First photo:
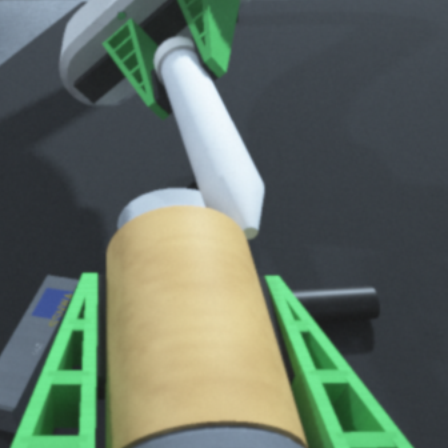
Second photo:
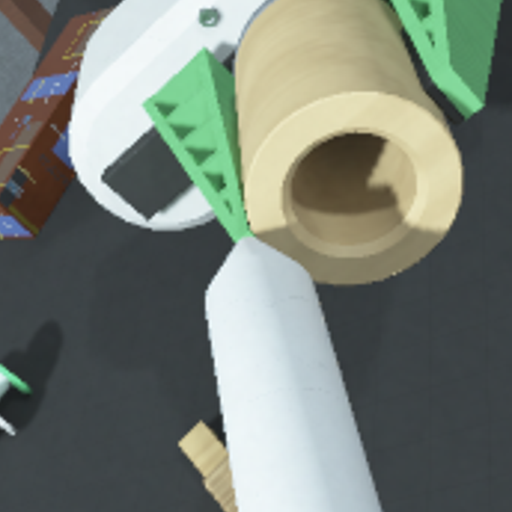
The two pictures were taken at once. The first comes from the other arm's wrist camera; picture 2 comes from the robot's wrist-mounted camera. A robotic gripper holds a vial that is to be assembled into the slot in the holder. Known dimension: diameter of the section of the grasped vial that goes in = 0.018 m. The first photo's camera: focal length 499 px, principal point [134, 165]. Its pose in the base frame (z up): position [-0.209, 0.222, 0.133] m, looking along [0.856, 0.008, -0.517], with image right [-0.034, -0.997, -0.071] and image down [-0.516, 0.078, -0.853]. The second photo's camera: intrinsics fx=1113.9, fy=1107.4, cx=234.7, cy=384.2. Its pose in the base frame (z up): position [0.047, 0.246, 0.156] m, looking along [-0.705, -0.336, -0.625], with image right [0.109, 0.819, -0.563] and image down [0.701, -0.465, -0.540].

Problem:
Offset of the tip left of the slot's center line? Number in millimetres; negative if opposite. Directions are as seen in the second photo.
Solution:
19.3
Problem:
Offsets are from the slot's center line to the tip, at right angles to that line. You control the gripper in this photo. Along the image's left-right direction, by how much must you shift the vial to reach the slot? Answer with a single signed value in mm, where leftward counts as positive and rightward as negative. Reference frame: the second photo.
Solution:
-19.3 mm
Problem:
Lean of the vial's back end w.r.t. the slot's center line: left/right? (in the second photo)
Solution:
right
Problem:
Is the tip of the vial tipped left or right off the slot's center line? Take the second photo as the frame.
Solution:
left
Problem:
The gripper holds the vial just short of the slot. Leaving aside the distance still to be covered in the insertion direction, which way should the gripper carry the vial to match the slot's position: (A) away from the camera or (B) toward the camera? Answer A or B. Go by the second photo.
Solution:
B
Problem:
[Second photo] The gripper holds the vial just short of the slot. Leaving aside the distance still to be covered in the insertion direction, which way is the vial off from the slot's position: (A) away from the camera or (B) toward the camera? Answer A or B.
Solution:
A
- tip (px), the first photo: [249, 233]
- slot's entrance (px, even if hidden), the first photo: [176, 255]
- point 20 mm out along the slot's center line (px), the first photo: [169, 204]
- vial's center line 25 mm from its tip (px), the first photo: [226, 177]
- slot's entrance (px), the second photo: [354, 195]
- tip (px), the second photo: [248, 247]
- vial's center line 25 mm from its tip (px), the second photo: [267, 332]
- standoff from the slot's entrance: 2.7 mm
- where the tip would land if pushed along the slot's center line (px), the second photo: [247, 239]
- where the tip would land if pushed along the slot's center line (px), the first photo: [251, 240]
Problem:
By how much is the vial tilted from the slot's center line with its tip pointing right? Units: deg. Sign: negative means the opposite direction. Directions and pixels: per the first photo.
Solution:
4
